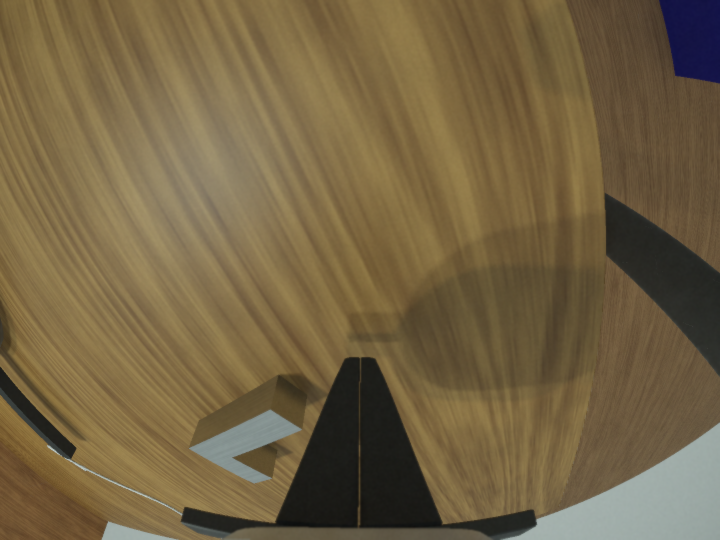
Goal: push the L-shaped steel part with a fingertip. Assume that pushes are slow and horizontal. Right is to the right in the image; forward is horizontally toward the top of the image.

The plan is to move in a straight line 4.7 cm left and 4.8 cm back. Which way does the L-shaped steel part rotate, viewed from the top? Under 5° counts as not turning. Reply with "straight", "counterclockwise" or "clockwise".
straight
